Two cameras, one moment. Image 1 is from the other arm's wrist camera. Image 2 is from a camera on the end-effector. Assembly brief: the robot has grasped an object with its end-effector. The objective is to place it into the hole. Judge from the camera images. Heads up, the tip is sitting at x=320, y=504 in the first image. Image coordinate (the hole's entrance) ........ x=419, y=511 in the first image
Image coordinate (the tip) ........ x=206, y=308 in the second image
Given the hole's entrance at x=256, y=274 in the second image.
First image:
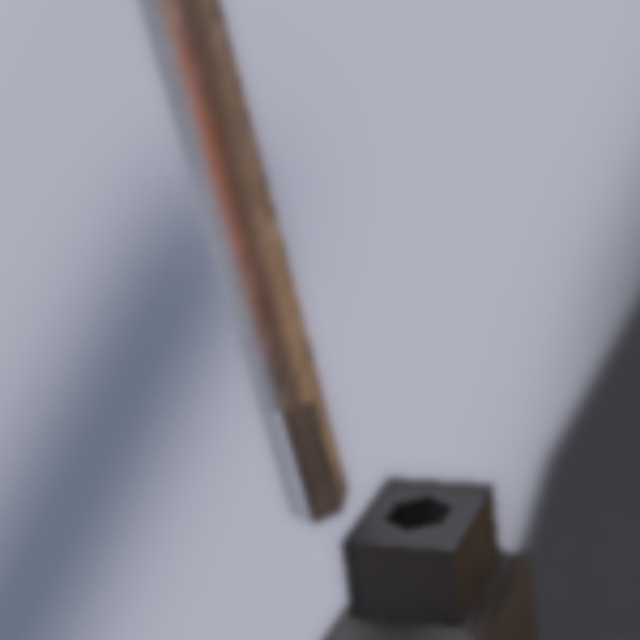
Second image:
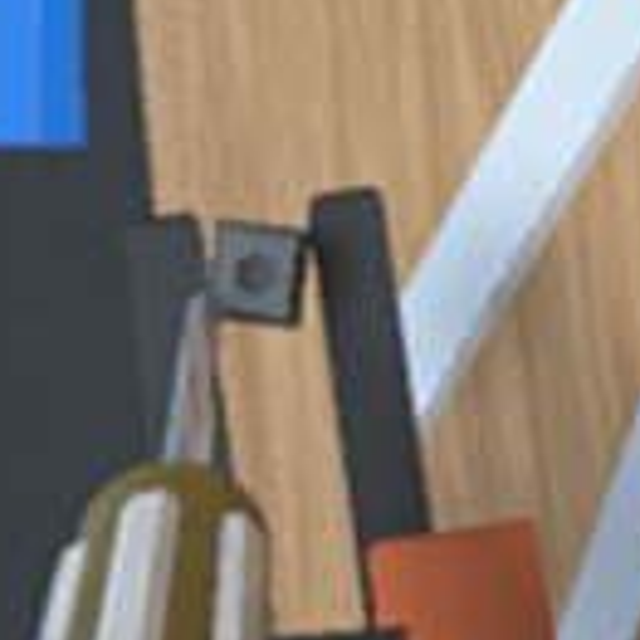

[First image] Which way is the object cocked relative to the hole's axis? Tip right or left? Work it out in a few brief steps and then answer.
Tip at x=320, y=504
30 mm back along its center line: x=207, y=102
If it were straight, that would be at x=254, y=27
The difference has a component of 48.5 px left
At about 19.97 px/mm, that's 48.5 / 19.97 = 2.4 mm
Its tail end leans asin(2.4 / 30) = 5° that way, so its tip points right
Answer: Right
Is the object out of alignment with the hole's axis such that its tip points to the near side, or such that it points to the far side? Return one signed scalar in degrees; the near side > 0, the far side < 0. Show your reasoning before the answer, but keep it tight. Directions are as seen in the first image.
If it were straight, the object would be seen about 60° from end-on
It's seen about 44° from end-on
Its tail end leans 60 - 44 = 16° to the near side, so its tip points to the far side
Answer: -16
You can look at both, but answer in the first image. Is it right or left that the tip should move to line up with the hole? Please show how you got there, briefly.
Tip at x=320, y=504, hole at x=419, y=511
Gap along the axis ≈ 2.6 mm
Pushed straight in, it lands at x=325, y=541
Its miss has a component of 96.7 px left
Scale that way ≈ 16.6 px/mm
Offset = 96.7 / 16.6 = 5.8 mm
Answer: Right
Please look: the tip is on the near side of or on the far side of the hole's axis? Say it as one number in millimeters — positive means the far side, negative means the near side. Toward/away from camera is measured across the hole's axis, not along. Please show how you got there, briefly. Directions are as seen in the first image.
Tip at x=320, y=504, hole at x=419, y=511
Gap along the axis ≈ 2.6 mm
Pushed straight in, it lands at x=325, y=541
Its miss has a component of 14.2 px to the near side
Scale that way ≈ 8.35 px/mm
Offset = 14.2 / 8.35 = 1.7 mm
Answer: -1.7
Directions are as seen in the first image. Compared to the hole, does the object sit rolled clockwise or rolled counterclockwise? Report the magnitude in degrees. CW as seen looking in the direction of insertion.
Unclear from this view: probably between 3° clockwise and 28° counterclockwise. A closer look or another angle would help.
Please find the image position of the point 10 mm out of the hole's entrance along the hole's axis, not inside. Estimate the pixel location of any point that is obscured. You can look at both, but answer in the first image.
x=402, y=369
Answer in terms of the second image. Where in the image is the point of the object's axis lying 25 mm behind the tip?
x=194, y=399
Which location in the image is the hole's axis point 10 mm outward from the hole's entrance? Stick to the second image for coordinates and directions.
x=253, y=274
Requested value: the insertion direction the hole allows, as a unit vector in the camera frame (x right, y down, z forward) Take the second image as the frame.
[-0.08, 0.12, 0.99]
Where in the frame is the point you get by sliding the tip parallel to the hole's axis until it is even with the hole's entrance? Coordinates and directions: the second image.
x=207, y=308
